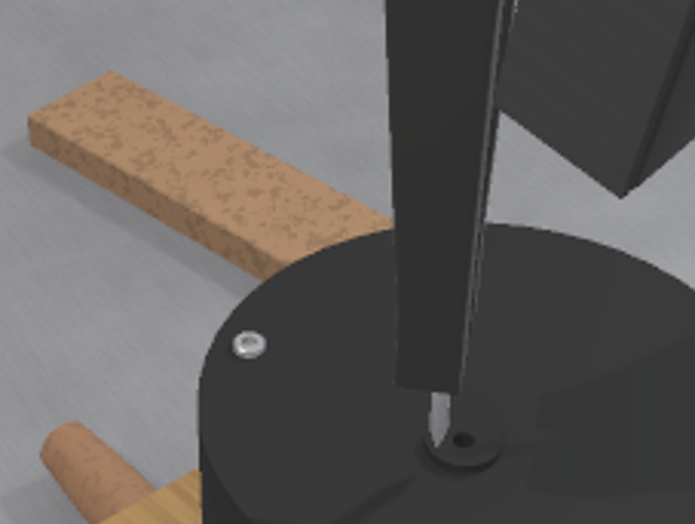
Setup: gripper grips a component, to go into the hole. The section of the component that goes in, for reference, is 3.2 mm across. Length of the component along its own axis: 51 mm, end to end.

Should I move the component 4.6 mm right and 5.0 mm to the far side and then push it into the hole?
Not yet. Swing the component's tail end 4 degrees to the far side, pivoting on its tip. Then make that move, and guide it straight in.
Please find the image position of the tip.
x=437, y=446
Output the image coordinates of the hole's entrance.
x=463, y=439
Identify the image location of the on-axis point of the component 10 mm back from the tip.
x=440, y=408
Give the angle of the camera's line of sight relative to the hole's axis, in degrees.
46
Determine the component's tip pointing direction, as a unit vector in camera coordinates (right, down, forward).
[0.04, 0.69, 0.72]
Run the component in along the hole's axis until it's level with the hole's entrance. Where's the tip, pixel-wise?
x=436, y=456
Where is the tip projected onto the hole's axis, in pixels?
x=464, y=429
